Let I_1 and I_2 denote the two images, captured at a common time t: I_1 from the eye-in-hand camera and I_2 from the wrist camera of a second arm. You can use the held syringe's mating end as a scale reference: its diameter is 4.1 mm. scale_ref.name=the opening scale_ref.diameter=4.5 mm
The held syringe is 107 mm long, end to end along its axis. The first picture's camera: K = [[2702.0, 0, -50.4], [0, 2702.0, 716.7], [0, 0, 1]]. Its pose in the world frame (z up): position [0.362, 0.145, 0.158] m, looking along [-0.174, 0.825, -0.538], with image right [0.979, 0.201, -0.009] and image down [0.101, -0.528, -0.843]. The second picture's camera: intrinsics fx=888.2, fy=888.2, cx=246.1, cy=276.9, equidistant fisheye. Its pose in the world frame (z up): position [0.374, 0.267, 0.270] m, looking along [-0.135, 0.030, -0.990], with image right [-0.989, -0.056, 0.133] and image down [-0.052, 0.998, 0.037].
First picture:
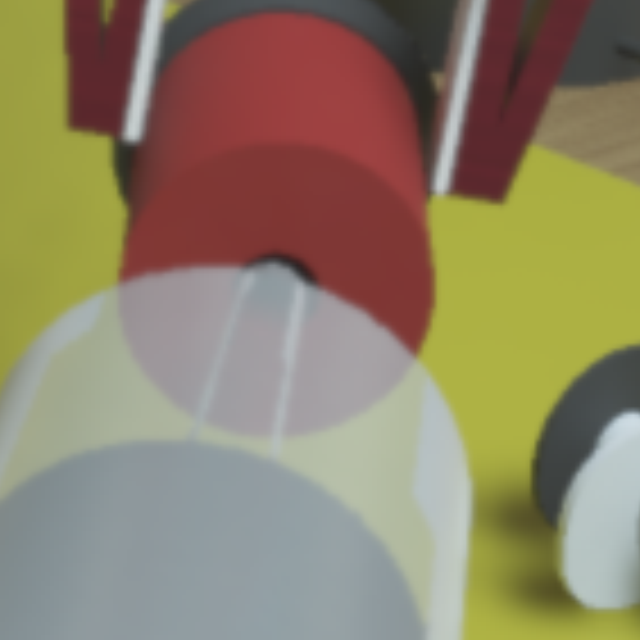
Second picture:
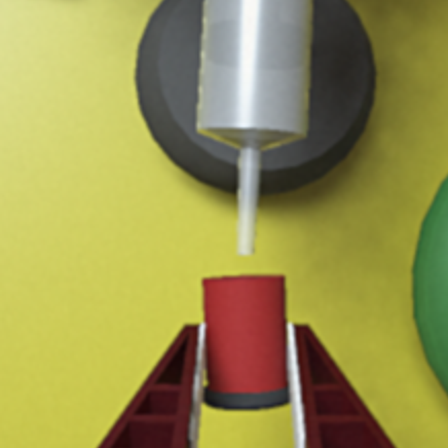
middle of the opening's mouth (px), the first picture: [275, 294]
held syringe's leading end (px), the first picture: [271, 295]
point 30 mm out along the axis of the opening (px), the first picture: [273, 578]
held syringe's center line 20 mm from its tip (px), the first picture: [226, 471]
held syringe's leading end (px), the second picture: [245, 254]
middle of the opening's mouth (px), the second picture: [243, 277]
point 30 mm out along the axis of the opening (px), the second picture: [237, 120]
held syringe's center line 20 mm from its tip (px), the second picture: [251, 148]
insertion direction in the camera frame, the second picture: [0.04, 1.00, 0.06]
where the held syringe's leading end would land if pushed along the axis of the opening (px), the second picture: [246, 277]
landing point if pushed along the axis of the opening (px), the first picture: [271, 262]
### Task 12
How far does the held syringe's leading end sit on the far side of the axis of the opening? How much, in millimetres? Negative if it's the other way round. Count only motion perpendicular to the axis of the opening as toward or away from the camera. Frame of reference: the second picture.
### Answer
-2
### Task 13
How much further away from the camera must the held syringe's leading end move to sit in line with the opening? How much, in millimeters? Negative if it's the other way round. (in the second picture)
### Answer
2
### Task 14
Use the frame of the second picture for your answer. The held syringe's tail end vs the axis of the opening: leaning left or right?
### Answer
right
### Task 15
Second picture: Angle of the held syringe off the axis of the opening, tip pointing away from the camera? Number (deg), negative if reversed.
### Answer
0
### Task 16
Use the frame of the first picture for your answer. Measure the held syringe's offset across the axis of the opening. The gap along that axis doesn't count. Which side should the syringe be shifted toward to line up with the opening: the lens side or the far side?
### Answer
the far side
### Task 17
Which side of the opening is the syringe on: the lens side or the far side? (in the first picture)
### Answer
the lens side
